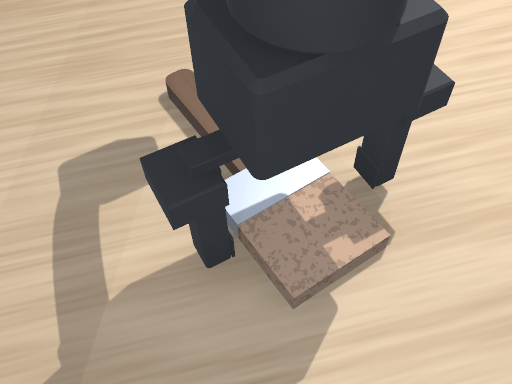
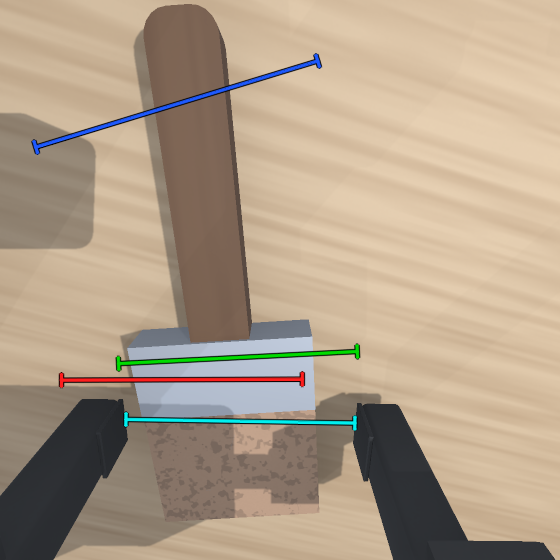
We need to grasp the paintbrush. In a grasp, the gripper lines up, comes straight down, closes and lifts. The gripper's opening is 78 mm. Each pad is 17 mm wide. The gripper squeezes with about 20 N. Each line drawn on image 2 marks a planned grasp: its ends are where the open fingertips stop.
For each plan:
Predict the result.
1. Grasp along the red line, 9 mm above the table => A finger hits the paintbrush on the way in.
